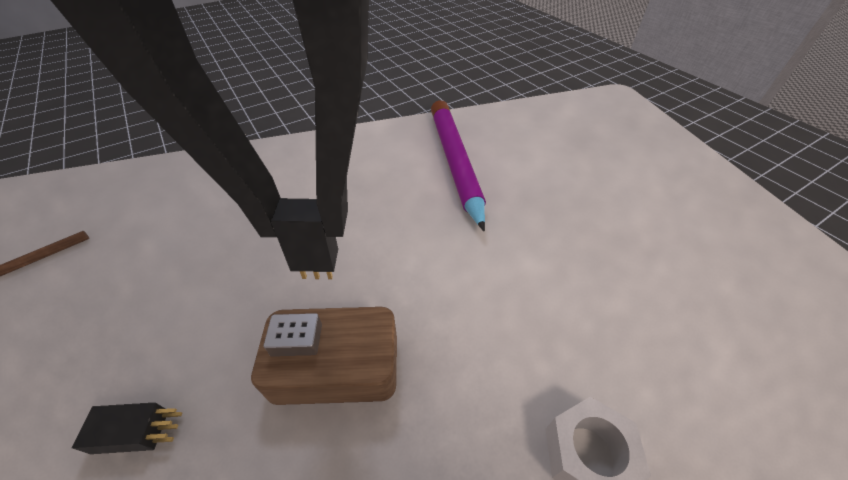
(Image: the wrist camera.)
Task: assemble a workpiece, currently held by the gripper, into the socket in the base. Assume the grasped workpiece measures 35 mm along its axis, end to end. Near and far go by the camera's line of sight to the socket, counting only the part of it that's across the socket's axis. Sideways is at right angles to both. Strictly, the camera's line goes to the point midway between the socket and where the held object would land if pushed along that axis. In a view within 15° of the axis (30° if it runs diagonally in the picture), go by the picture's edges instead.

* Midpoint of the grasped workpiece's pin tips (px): (318, 272)
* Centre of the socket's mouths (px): (291, 329)
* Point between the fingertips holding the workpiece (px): (305, 223)
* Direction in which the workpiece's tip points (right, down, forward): [-0.03, 0.66, 0.75]
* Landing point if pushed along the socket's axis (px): (331, 308)
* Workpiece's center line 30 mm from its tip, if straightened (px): (299, 220)
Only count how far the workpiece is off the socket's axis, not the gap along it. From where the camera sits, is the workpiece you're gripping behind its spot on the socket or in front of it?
Behind
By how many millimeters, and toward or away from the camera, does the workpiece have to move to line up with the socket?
1 mm toward the camera.
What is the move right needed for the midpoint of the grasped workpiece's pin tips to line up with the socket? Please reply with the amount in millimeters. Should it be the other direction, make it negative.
-19
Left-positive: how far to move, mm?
19 mm
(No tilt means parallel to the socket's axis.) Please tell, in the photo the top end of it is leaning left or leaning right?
right
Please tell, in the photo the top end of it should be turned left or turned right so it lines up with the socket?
left
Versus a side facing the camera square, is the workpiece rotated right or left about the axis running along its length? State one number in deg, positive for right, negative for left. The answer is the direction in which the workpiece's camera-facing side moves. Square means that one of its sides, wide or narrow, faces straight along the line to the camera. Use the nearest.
-23
